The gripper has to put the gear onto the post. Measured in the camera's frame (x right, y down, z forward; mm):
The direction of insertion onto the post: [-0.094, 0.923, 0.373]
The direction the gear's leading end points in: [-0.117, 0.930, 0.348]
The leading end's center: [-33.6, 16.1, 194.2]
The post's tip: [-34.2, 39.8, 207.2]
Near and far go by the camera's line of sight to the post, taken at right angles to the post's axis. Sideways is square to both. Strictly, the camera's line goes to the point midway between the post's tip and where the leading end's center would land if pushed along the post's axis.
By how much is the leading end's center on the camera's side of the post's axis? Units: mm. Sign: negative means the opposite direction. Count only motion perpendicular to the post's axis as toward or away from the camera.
+2.9
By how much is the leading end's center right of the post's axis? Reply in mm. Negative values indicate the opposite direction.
-2.3
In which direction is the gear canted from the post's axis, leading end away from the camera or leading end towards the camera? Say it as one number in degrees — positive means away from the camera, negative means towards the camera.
-1
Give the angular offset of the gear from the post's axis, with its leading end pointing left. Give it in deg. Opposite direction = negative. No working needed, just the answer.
+2
